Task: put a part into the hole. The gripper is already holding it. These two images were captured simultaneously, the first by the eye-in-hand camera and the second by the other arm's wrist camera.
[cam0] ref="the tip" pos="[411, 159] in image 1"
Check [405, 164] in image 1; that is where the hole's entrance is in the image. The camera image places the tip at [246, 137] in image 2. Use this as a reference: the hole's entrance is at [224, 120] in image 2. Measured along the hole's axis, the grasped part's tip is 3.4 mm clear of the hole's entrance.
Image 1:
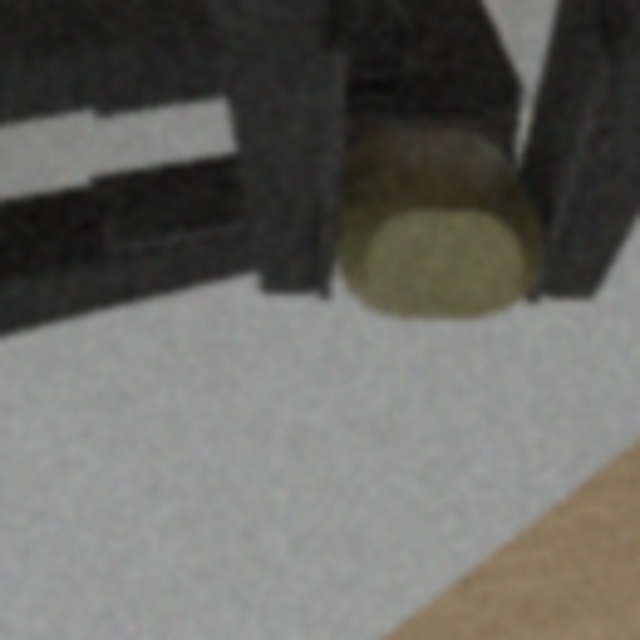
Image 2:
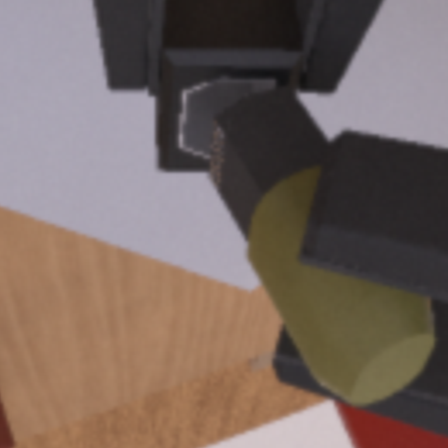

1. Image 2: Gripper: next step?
Swing the part's back end 22° left and 4° to the far side, pivoting on its tip. Move the part 3.2 mm left. Then slide it straight in.
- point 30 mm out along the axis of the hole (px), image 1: [449, 306]
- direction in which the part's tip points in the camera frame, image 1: [0.02, -0.49, 0.87]
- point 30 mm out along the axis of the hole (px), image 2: [236, 287]
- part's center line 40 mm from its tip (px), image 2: [372, 338]
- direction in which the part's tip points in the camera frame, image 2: [-0.36, -0.73, 0.58]
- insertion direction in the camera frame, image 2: [0.00, -0.86, 0.52]
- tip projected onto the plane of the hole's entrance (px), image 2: [244, 120]
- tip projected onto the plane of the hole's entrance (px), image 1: [406, 145]
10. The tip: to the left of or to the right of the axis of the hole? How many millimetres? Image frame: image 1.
right, 0.9 mm
